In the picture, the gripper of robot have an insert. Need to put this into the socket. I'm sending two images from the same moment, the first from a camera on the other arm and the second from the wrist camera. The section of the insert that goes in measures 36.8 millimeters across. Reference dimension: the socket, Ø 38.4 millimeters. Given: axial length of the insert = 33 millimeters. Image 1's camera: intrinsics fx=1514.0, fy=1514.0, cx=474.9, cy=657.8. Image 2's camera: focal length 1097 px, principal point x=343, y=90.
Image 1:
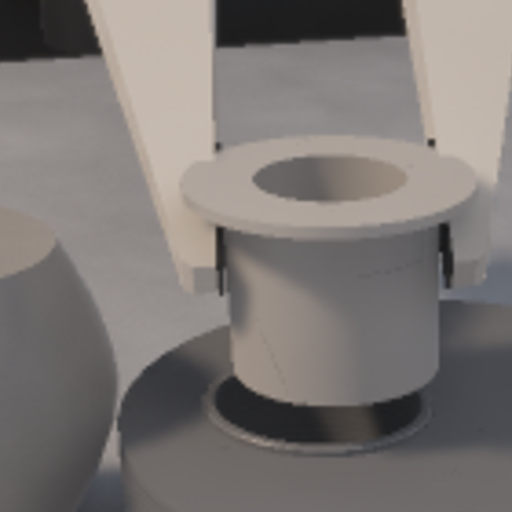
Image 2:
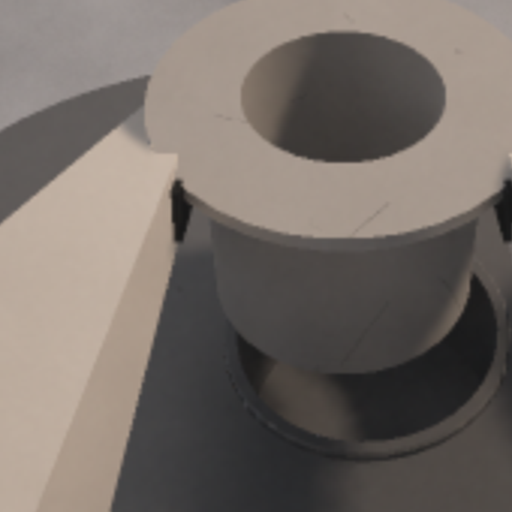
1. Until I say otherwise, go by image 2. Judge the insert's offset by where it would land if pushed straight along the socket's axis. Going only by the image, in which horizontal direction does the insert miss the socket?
Leftward

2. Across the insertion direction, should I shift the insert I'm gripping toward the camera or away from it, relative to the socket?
I should shift it toward the camera.

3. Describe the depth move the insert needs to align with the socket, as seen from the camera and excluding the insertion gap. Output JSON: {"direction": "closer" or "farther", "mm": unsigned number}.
{"direction": "closer", "mm": 4}

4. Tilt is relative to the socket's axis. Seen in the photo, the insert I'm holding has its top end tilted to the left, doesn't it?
No

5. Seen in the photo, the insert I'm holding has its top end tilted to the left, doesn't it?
No

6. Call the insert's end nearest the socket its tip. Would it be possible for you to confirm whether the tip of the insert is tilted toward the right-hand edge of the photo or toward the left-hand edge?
It is tilted toward the left-hand edge.
